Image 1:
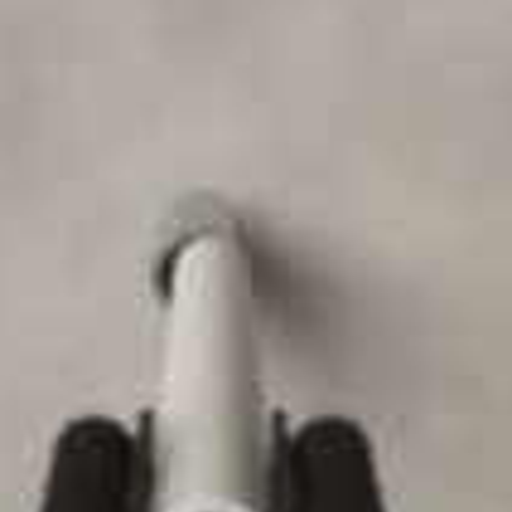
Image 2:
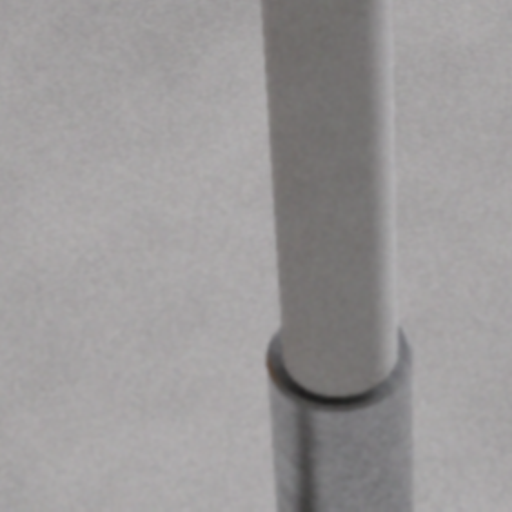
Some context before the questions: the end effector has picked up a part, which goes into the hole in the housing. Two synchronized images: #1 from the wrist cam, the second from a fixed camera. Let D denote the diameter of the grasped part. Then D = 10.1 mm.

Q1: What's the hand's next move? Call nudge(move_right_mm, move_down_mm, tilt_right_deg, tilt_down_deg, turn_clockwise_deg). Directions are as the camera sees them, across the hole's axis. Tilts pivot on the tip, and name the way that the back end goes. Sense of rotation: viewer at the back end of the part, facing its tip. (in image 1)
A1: nudge(-2.0, 0.8, 0, 0, 0)
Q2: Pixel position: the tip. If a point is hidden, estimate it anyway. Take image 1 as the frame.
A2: (212, 274)
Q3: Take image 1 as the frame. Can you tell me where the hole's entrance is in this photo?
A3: (198, 276)
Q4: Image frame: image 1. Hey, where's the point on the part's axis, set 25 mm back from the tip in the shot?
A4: (212, 314)
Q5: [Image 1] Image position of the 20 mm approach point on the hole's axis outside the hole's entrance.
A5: (196, 307)
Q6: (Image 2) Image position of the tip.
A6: (340, 352)
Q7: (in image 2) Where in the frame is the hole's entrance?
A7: (339, 352)
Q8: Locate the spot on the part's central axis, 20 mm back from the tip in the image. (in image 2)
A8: (334, 190)
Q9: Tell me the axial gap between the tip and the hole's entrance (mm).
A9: 2
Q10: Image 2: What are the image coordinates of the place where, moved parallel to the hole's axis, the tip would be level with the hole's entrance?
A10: (341, 370)
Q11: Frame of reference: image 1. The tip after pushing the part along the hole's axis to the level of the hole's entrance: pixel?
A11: (212, 270)
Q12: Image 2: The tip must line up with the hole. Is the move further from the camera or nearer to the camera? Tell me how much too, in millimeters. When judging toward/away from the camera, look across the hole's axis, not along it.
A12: 2 mm further
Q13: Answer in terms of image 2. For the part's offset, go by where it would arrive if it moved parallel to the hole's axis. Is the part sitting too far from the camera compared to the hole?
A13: No
